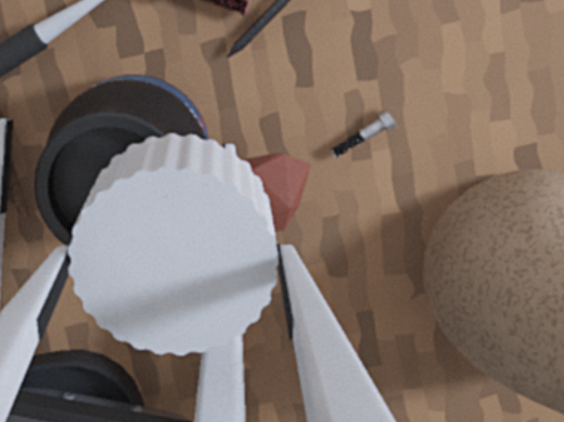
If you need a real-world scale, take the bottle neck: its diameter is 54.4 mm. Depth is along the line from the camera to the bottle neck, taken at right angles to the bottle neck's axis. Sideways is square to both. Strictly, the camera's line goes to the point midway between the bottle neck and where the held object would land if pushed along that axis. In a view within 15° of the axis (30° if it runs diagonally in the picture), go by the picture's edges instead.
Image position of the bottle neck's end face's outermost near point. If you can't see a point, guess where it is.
(136, 121)
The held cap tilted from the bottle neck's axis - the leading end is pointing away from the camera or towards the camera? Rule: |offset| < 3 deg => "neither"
Towards
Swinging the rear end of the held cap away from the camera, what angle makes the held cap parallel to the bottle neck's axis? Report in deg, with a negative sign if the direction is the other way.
-6
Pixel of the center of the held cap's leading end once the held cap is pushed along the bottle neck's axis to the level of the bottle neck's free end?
(181, 210)
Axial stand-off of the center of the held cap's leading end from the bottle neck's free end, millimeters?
13 mm
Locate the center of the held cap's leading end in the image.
(178, 221)
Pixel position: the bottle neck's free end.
(111, 190)
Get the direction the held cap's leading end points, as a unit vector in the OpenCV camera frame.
[0.03, -0.35, 0.94]
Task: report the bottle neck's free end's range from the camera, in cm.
24.2 cm
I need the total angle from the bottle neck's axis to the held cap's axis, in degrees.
7 deg
